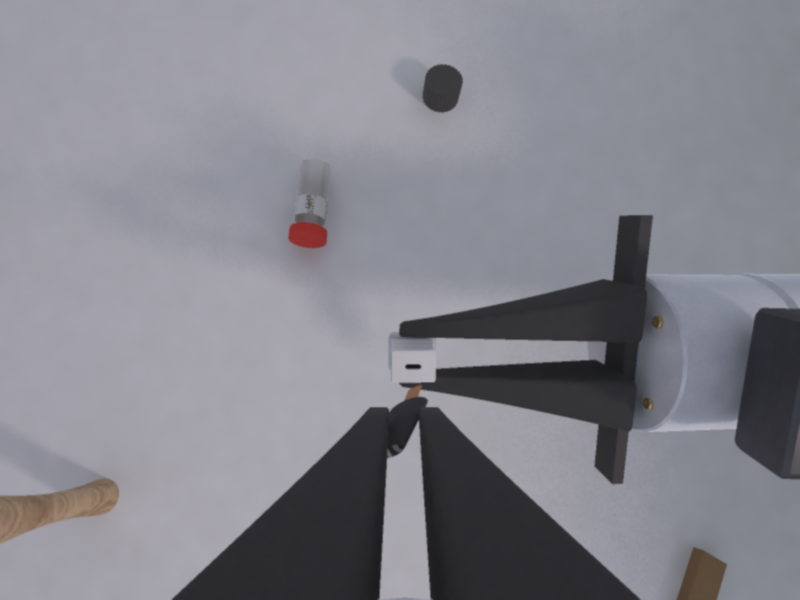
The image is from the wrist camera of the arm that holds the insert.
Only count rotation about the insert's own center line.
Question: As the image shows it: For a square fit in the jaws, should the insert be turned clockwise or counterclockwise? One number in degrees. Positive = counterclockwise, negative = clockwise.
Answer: -29
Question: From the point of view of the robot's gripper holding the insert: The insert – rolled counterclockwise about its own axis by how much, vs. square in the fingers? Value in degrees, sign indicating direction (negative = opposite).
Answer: 29
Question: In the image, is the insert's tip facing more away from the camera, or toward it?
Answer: Away
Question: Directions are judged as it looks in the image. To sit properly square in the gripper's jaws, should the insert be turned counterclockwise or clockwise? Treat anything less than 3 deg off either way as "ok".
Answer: Clockwise
